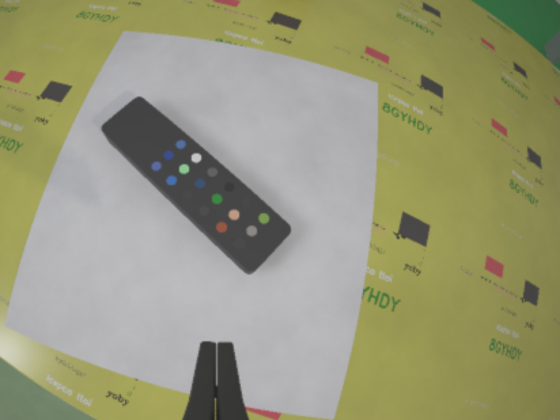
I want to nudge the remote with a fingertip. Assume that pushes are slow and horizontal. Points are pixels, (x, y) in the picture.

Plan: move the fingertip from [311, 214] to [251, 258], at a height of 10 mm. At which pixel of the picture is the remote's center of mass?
[189, 177]

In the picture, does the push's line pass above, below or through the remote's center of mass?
Below it

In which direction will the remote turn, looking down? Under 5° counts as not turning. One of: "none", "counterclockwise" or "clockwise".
clockwise
